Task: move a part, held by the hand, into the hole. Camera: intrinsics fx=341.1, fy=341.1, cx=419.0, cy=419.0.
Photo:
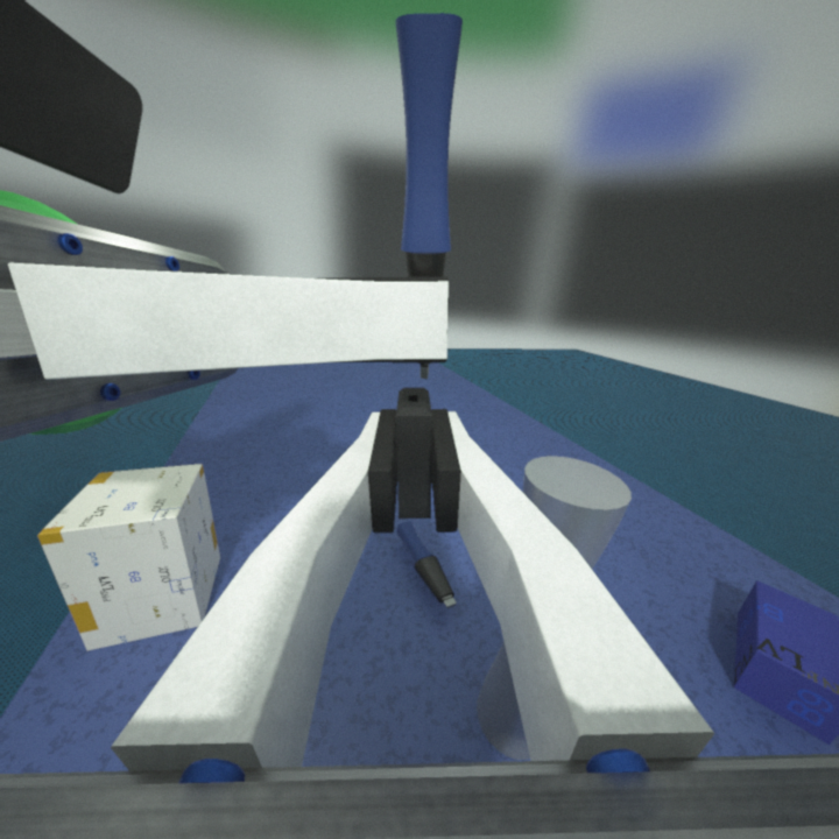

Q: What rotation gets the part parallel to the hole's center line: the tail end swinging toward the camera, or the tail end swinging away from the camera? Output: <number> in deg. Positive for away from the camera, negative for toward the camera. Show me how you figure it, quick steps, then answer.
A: If it were straight, the part would be seen about 75° from end-on
It's seen about 63° from end-on
Its tail end leans 75 - 63 = 12° toward the camera, so its leading end points away from the camera
Answer: 12

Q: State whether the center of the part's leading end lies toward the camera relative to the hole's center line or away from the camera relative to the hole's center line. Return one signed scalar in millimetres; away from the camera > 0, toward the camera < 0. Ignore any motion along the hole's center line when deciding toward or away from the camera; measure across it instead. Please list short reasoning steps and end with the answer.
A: Leading end at (424, 374), hole at (412, 398)
Gap along the axis ≈ 8.3 mm
Pushed straight in, it lands at (424, 398)
Its miss has a component of 0.2 px away from the camera
Scale that way ≈ 0.93 px/mm
Offset = 0.2 / 0.93 = 0.2 mm
Answer: 0.2

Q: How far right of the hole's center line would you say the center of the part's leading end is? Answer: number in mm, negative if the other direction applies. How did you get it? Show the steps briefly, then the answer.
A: Leading end at (424, 374), hole at (412, 398)
Gap along the axis ≈ 8.3 mm
Pushed straight in, it lands at (424, 398)
Its miss has a component of 11.6 px right
Scale that way ≈ 2.92 px/mm
Offset = 11.6 / 2.92 = 4.0 mm
Answer: 4.0
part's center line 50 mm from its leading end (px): (427, 195)
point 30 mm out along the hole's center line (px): (412, 306)
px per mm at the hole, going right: 2.9
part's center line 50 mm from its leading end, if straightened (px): (425, 199)
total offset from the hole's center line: 4.0 mm
